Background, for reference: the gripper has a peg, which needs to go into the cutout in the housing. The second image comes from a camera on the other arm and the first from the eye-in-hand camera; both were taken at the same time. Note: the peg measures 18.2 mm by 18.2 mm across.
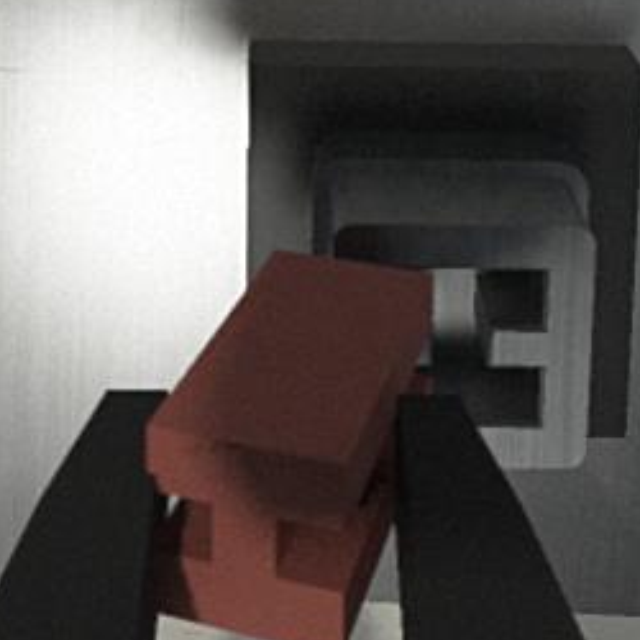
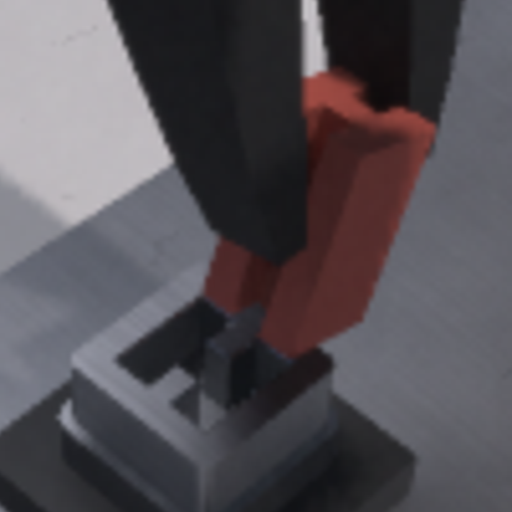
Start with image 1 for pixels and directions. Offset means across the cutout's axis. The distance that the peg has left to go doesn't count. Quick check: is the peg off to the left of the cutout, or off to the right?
It's off to the left.
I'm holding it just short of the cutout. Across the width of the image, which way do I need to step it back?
To the right.
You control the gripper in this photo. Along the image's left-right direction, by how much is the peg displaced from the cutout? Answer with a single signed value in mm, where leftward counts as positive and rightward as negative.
+12.1 mm
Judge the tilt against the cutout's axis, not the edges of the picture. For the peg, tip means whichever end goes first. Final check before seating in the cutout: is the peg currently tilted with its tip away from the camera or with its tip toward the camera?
It is tilted with its tip 3.1° away from the camera.
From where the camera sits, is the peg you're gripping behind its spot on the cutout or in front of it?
In front
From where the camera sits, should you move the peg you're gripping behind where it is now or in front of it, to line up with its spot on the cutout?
Behind
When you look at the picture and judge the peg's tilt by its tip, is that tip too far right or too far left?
The tip is too far right.
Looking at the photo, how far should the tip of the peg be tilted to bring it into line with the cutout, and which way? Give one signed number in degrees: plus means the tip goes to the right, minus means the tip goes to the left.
-17.0°
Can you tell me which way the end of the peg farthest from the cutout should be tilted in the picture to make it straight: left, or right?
Right
